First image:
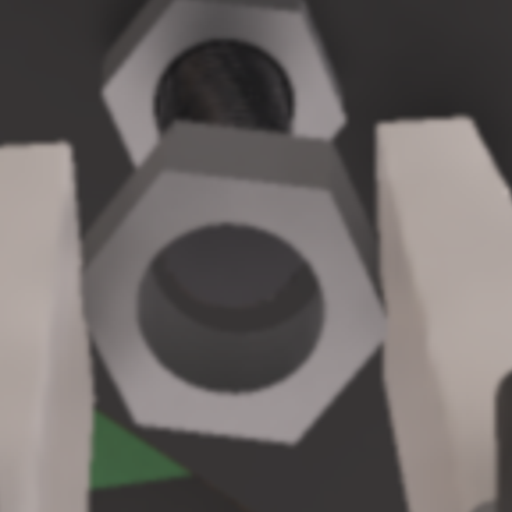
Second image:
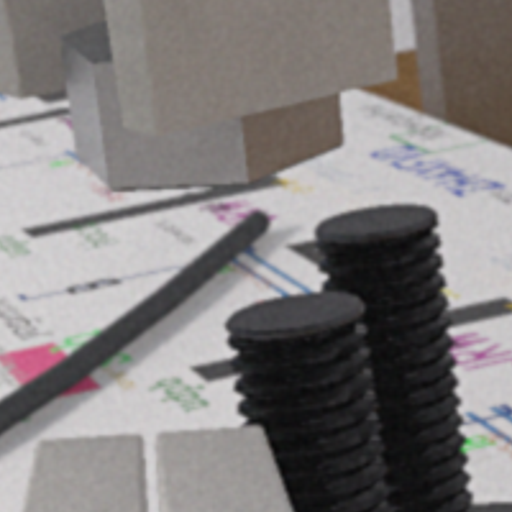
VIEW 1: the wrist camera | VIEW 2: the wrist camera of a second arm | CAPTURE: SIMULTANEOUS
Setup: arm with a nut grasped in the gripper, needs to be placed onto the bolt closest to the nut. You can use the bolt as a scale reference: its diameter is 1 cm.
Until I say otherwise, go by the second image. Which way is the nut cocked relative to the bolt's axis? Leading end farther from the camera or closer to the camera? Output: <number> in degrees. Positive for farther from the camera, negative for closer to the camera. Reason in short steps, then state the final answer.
Leading end at (208, 154)
10 mm back along its center line: (191, 4)
If it were straight, that would be at (186, 3)
The difference has a component of 1.6 px closer to the camera
At about 2.19 px/mm, that's 1.6 / 2.19 = 0.7 mm
Its tail end leans asin(0.7 / 10) = 4° that way, so its leading end points farther from the camera
Answer: +4
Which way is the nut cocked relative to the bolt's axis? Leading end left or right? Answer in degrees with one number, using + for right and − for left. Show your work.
Leading end at (208, 154)
10 mm back along its center line: (191, 4)
If it were straight, that would be at (186, 3)
The difference has a component of 4.5 px right
At about 15.4 px/mm, that's 4.5 / 15.4 = 0.3 mm
Its tail end leans asin(0.3 / 10) = 2° that way, so its leading end points left
Answer: -2
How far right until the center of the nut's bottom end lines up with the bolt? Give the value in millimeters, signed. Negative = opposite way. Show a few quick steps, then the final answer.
Leading end at (208, 154), bolt at (293, 310)
Gap along the axis ≈ 11.8 mm
Pushed straight on, it lands at (234, 325)
Its miss has a component of 60.2 px left
Scale that way ≈ 14.7 px/mm
Offset = 60.2 / 14.7 = 4.1 mm
Answer: +4.1
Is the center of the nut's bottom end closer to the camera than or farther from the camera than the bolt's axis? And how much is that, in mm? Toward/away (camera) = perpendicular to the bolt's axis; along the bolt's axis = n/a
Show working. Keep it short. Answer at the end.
The second image: leading end at (208, 154), bolt at (293, 310)
The first image: leading end at (238, 252), bolt at (233, 243)
Let g be the gap along the axis, d the offset away from the second image's camera, and s the offset to the right in the second image
s ≈ -4.1 mm
In the second image it looks 11.0 mm out along the axis: 0.97 g + 0.25 d = 11.0
In the first image it looks 0.3 mm across the axis (right is positive): 0.91 d - 0.41 s = 0.3
Solving: g = 11.7 mm, d = -1.5 mm
Answer: 1.5 mm closer
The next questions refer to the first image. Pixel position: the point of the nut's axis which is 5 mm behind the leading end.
(233, 285)
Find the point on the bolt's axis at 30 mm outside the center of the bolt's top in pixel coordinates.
(247, 457)
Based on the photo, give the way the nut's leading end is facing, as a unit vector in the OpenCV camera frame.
[0.06, -0.42, 0.91]
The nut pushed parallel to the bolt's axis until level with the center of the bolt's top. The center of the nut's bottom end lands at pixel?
(233, 181)
